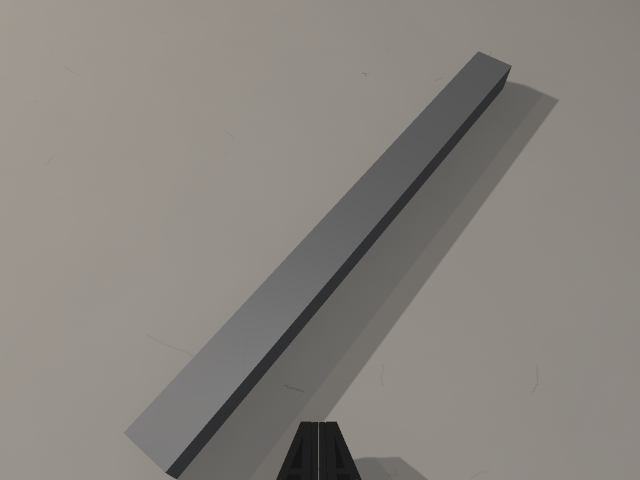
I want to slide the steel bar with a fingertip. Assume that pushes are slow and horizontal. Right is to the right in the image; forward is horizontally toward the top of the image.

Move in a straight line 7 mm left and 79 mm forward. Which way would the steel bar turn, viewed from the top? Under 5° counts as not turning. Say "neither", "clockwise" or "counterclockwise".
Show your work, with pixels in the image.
The push goes from [318, 440] to [303, 250].
In the image, it goes mostly up.
The center of mass is at [361, 217].
The push's line passes left of the center of mass.
Pushing up, left of the center of mass, turns it clockwise.
Answer: clockwise
